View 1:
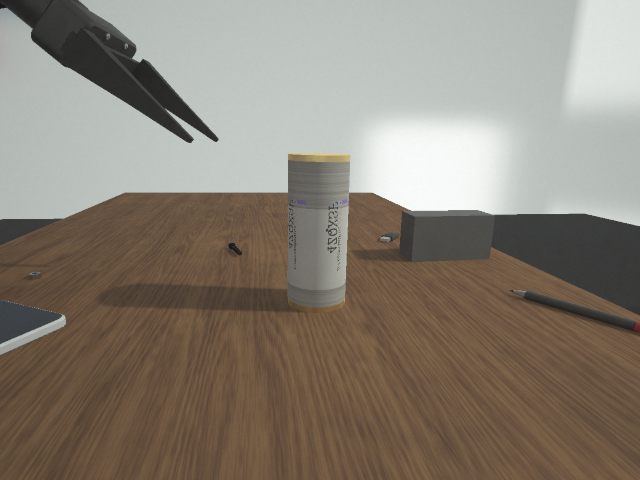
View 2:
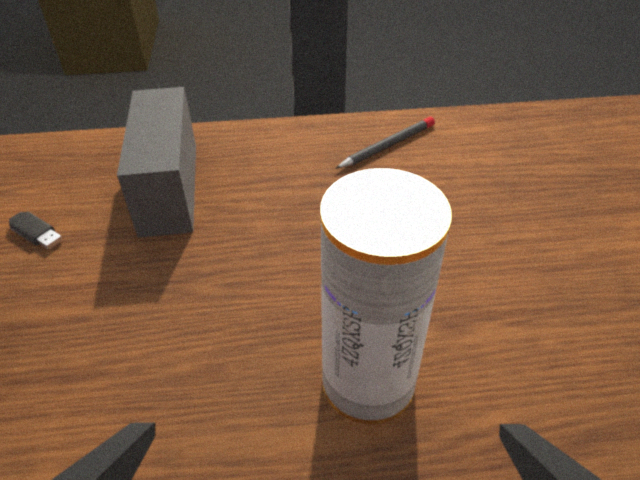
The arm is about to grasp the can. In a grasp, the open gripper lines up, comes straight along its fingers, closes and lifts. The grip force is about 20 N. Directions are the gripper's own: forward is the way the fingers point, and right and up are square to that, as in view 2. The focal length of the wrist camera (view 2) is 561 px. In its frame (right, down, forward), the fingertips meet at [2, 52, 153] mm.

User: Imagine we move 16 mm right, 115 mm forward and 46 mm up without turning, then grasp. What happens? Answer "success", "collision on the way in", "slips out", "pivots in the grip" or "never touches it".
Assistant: success

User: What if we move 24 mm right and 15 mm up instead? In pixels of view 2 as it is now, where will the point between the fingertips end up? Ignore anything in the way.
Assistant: [416, 375]

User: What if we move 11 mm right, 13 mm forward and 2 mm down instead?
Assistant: [362, 417]
